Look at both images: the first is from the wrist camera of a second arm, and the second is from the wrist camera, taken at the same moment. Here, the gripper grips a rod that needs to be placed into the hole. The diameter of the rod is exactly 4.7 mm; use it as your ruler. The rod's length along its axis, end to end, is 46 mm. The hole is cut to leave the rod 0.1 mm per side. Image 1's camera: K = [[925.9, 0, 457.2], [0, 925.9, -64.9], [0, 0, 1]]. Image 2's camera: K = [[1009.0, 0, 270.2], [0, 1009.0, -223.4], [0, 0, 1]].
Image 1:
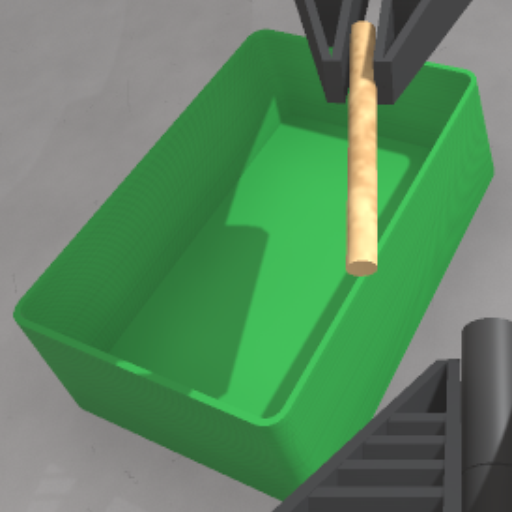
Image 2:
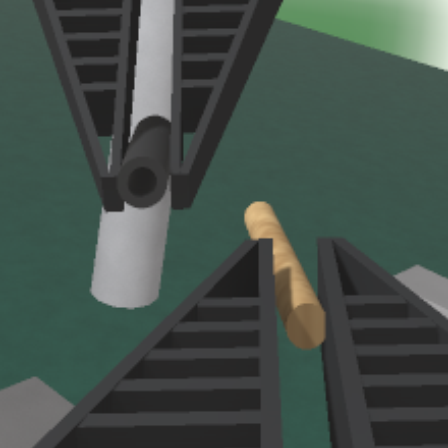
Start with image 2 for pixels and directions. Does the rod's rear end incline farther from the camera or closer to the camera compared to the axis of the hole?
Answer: closer
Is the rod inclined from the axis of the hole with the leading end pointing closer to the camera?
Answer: no
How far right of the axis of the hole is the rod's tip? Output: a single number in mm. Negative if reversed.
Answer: 19
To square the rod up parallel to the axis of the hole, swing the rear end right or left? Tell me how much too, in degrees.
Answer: 4 deg left
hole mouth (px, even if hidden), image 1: (492, 333)
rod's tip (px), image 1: (361, 268)
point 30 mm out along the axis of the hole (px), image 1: (489, 155)
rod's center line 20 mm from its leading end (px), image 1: (362, 152)
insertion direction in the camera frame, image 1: [-0.01, 0.62, -0.78]
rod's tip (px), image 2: (259, 217)
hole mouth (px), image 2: (142, 182)
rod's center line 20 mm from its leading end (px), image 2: (276, 255)
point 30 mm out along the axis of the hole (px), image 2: (123, 251)
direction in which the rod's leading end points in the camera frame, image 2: [-0.12, 0.17, 0.98]
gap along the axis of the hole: 11 mm
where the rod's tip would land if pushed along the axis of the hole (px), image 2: (257, 194)
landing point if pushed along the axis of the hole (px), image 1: (354, 341)
